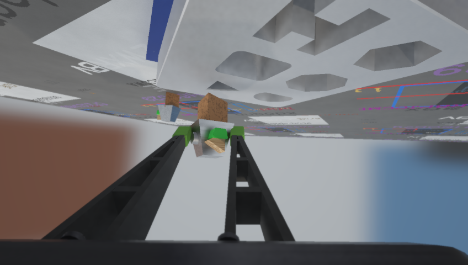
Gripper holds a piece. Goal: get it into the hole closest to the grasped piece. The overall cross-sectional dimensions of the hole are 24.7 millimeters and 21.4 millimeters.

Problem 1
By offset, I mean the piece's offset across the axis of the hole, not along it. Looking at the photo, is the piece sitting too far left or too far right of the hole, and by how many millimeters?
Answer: Too far left, 6 mm
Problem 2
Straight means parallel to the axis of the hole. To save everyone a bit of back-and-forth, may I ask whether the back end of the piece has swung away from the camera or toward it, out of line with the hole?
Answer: Toward
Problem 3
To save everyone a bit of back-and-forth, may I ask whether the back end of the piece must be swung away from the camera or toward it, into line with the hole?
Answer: Away
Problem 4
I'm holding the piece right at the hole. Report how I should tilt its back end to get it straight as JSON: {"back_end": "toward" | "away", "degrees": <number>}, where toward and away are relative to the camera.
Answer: {"back_end": "away", "degrees": 9}
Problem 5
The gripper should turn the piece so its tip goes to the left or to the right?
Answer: So the tip goes to the right.
